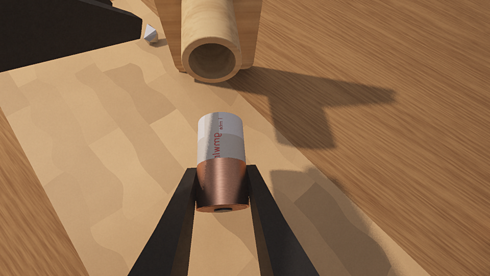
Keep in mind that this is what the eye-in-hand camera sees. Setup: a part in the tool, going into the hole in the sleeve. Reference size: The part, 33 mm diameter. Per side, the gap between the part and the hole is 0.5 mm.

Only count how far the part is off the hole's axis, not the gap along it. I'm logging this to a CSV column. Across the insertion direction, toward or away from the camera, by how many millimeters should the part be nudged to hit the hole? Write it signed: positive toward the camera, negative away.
23
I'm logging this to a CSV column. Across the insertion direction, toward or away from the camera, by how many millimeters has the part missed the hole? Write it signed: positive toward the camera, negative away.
-23
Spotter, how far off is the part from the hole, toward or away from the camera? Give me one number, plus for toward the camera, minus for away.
-23 mm
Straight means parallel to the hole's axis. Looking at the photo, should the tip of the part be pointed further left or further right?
It should be pointed further left.
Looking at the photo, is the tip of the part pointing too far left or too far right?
It's pointing too far right.
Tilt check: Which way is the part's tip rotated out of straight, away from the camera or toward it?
The tip is rotated 2° away from the camera.
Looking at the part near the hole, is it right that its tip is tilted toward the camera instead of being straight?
No
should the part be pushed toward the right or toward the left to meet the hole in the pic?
toward the left
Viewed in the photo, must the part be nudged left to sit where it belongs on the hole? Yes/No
Yes
